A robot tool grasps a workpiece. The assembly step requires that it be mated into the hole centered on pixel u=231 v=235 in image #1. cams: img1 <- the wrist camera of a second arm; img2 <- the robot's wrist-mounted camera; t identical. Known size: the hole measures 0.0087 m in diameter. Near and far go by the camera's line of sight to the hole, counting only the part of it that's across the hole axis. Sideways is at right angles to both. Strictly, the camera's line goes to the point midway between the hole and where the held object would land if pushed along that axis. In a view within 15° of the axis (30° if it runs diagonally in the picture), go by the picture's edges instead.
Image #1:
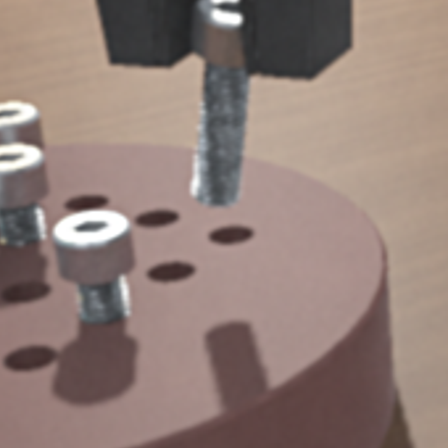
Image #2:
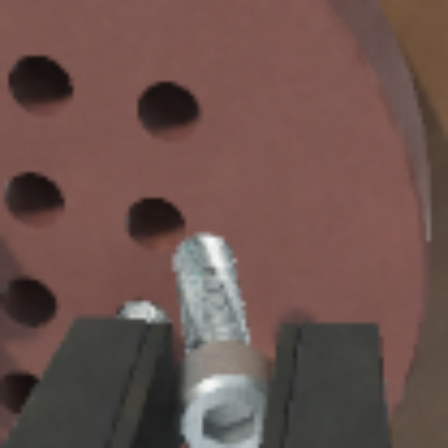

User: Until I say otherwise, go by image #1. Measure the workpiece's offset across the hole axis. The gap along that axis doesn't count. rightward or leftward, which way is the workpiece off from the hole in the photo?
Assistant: leftward
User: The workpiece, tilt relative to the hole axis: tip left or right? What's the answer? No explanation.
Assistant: left
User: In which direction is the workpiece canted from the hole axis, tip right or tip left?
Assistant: left
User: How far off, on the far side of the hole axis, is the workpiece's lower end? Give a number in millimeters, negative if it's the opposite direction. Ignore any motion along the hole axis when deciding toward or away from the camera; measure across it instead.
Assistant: -15.5
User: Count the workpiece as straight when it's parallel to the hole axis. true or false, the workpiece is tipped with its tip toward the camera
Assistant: false
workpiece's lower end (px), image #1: (216, 197)
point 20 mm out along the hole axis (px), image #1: (219, 132)
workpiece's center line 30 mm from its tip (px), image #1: (231, 35)
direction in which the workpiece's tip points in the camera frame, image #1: [-0.18, 0.80, 0.57]
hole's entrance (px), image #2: (168, 112)
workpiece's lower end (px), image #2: (203, 258)
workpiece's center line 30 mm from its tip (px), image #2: (226, 397)
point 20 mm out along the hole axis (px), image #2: (142, 177)
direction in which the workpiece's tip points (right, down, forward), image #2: [-0.17, -0.63, 0.76]
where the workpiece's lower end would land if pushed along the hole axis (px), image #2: (217, 209)
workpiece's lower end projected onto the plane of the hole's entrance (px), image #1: (224, 271)
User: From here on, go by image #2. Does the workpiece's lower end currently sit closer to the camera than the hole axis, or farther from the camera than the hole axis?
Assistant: farther
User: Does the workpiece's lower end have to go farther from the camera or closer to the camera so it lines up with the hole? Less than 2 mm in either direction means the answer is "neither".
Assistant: closer
